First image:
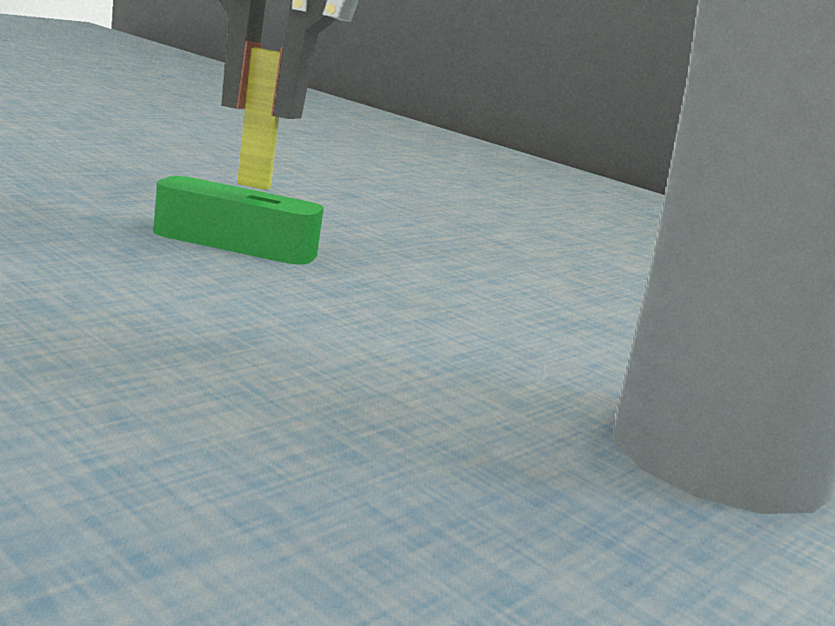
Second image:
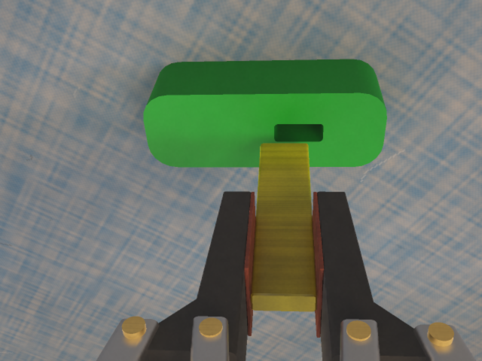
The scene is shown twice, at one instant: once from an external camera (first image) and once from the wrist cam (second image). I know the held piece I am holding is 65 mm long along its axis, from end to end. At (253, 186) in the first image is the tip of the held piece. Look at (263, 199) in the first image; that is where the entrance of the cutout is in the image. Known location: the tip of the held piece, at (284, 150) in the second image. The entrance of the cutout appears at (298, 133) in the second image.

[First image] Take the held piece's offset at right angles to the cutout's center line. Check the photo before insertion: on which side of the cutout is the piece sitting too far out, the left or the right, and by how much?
The left, 5.6 mm
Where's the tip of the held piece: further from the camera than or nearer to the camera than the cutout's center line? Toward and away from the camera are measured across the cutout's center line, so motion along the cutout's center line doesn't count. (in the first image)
Nearer
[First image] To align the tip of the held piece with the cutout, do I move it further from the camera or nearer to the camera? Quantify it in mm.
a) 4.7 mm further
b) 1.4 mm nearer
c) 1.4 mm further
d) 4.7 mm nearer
c
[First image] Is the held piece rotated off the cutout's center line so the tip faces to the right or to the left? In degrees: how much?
0°
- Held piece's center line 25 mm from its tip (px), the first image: (259, 135)
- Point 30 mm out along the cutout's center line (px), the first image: (270, 139)
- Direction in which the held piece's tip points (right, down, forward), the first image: [-0.16, 0.93, 0.32]
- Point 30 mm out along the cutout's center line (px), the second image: (300, 187)
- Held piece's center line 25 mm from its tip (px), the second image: (284, 197)
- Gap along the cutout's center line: 6.2 mm
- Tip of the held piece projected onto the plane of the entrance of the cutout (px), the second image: (284, 140)
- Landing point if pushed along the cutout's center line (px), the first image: (252, 198)
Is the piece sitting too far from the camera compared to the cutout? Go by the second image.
Yes
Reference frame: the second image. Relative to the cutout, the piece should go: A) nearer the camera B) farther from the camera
A
